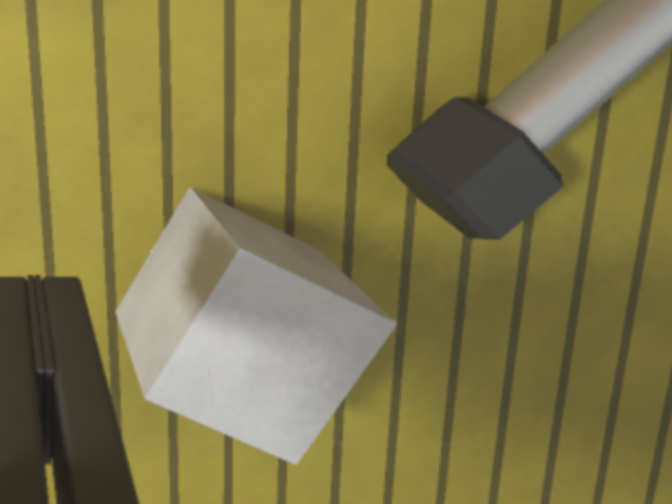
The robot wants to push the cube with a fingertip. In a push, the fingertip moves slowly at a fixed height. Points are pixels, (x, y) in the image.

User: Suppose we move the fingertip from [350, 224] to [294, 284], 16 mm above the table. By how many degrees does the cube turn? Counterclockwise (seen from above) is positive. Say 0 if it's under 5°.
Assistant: -18
